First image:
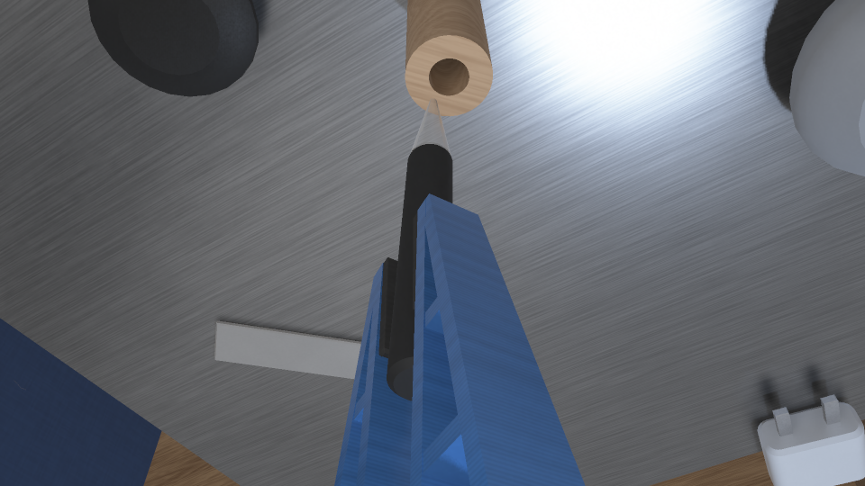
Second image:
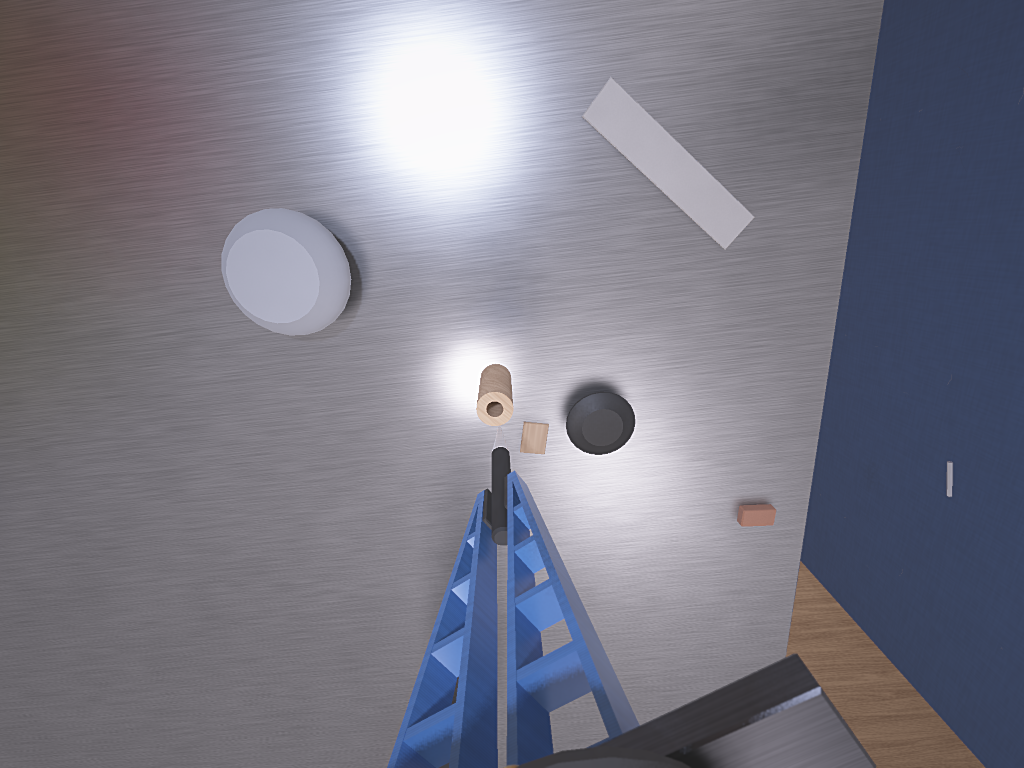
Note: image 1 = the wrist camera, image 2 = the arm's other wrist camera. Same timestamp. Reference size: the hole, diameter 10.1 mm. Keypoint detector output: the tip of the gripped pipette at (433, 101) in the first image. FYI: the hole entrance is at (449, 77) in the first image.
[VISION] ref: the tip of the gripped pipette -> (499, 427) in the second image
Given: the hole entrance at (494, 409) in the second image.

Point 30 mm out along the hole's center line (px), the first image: (453, 140)
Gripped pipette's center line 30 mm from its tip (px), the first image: (429, 170)
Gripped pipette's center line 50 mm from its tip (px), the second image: (501, 482)
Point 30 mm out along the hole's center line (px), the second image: (494, 432)
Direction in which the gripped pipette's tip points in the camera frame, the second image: [-0.02, -0.38, 0.93]
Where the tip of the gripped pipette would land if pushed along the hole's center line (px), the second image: (499, 415)
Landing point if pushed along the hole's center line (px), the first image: (432, 68)
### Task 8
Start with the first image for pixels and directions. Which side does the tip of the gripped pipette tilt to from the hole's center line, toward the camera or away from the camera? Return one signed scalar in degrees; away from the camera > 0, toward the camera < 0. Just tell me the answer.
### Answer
2
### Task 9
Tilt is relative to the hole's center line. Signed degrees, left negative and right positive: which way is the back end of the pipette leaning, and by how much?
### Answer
-2°
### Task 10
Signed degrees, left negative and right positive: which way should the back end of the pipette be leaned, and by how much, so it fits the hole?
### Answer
+2°
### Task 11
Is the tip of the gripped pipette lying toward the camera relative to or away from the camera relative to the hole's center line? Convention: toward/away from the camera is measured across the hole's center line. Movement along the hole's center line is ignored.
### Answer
Toward
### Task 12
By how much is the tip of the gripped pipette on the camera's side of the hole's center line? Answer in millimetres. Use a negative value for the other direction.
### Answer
2.6
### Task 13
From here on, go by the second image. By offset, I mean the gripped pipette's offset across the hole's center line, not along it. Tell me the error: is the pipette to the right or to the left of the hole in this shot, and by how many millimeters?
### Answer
To the right, 2.9 millimeters
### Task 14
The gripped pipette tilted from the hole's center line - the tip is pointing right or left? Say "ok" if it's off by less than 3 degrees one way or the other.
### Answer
ok
